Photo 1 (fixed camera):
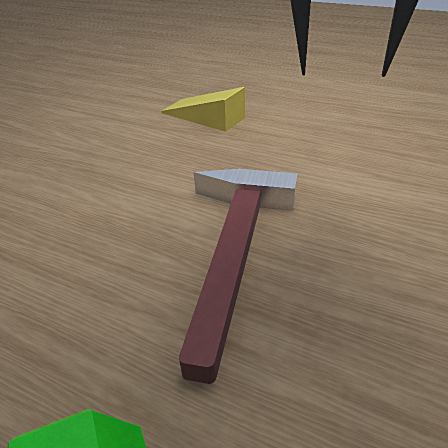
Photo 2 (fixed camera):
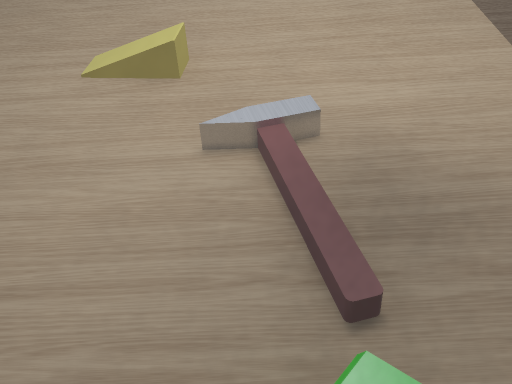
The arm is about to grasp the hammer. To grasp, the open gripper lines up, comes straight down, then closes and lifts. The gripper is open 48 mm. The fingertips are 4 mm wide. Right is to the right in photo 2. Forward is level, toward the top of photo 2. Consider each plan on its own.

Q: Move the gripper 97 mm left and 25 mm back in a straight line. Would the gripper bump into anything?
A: No.

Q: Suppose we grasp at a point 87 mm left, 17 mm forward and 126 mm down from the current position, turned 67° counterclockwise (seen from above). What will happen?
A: It's held firmly, and lifts cleanly.

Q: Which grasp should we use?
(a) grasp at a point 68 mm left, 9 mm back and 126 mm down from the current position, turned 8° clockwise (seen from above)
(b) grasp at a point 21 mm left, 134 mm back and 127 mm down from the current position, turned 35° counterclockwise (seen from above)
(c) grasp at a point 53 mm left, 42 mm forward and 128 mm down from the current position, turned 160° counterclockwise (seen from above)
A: (a)

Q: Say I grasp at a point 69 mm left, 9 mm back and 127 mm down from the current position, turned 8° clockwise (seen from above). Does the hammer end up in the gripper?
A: Yes.

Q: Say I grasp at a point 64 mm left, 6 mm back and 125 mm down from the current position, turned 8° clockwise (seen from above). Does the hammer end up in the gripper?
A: Yes
